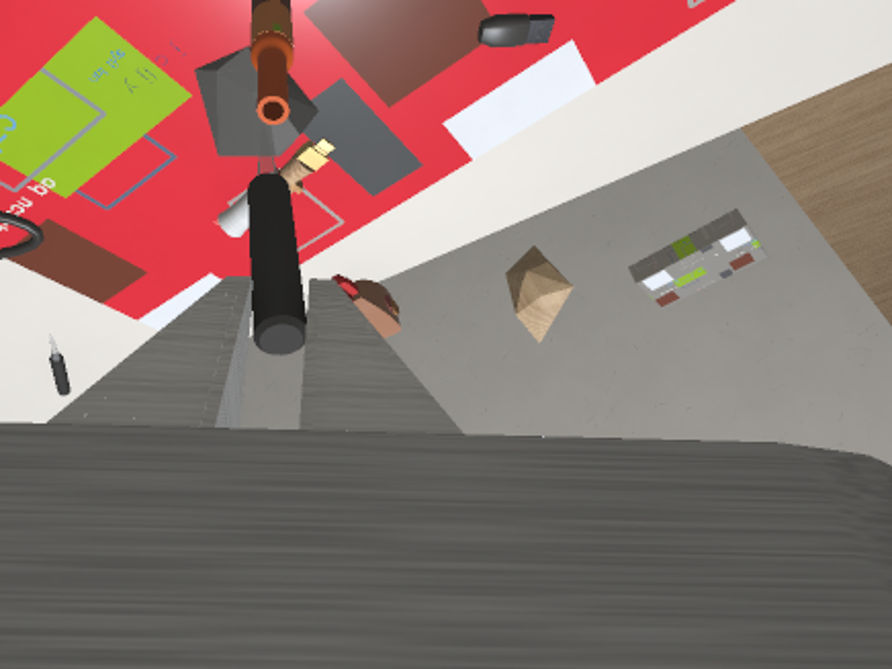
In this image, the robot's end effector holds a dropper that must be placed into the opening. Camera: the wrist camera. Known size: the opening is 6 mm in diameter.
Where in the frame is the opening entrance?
(273, 110)
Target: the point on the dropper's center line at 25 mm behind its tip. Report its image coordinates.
(267, 180)
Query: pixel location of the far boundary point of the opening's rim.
(273, 120)
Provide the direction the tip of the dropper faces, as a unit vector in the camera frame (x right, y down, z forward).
[-0.13, -0.64, 0.75]
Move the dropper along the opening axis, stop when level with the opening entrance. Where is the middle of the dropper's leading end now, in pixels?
(263, 85)
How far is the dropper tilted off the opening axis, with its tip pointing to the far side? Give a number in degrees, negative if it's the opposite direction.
4.2
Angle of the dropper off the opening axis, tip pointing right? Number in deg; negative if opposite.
-2.3
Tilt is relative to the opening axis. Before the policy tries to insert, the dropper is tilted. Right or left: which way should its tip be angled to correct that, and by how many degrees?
Right, 2.3 degrees
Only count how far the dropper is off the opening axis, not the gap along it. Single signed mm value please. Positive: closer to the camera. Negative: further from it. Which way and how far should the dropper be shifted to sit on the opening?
-7
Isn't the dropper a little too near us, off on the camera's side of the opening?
Yes
